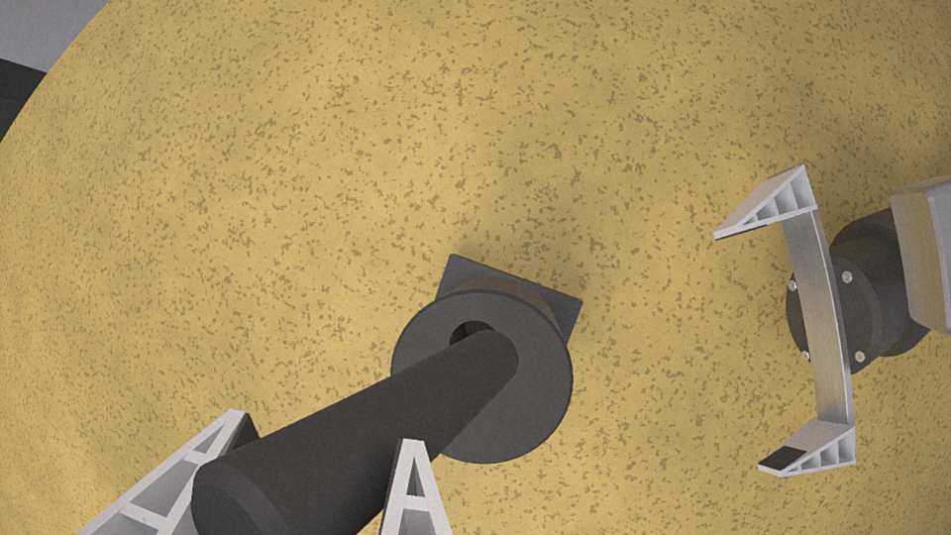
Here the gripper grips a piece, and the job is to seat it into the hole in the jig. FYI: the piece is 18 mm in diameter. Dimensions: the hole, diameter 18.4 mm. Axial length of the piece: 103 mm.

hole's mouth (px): (474, 345)
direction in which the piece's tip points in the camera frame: [0.31, -0.05, 0.95]
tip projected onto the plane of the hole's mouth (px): (495, 343)

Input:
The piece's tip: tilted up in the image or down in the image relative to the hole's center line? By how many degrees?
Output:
down, 1°

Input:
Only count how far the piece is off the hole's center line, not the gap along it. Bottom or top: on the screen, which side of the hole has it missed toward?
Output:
top

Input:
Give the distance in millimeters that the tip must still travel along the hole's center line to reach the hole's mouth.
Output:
Hard to tell when looking along the axis: probably 18 to 35 mm. A side view would settle it.

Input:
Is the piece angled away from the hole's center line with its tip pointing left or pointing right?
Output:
right

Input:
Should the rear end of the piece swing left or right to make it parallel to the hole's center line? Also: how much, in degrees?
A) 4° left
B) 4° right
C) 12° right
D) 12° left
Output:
C
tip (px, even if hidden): (491, 357)
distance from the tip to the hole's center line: 7 mm
